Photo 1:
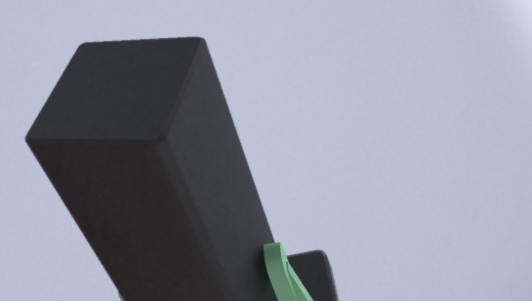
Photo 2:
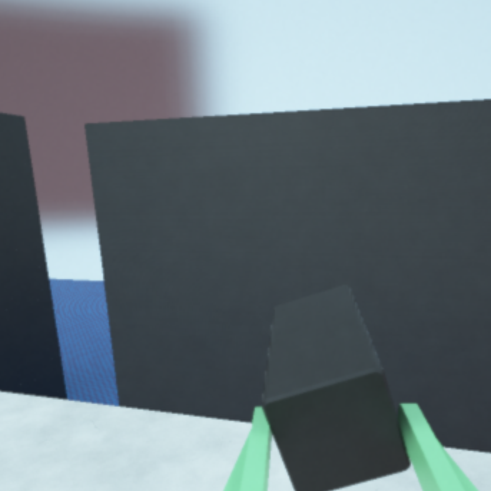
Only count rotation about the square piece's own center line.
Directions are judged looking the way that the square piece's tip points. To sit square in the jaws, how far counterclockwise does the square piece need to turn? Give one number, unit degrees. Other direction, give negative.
-17
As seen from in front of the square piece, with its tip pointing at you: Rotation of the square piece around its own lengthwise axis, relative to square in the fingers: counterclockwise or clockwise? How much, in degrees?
clockwise, 17°
